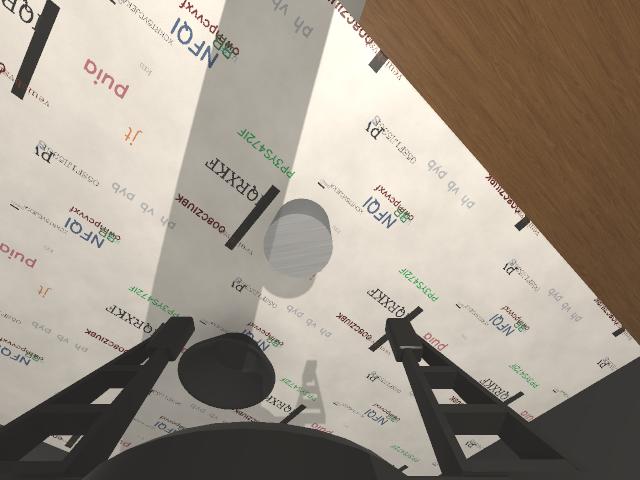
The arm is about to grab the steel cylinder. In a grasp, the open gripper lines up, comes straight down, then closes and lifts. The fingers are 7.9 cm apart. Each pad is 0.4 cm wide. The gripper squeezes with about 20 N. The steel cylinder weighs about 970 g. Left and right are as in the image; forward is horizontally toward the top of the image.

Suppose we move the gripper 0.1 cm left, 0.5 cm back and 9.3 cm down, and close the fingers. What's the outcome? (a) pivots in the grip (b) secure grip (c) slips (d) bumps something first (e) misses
e

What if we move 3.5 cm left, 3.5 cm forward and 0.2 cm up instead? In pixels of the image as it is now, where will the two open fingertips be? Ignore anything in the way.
(74, 246) and (298, 249)

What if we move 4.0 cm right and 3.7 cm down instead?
(297, 278) and (439, 279)

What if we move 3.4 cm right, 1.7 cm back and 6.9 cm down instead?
(293, 275) and (407, 276)

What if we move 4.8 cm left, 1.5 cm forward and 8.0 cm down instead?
(172, 229) and (288, 230)

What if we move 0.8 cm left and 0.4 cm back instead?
(176, 330) and (365, 331)

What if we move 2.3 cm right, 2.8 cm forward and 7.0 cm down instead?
(273, 212) and (397, 214)

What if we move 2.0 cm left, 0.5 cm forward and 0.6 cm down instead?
(153, 303) and (337, 305)
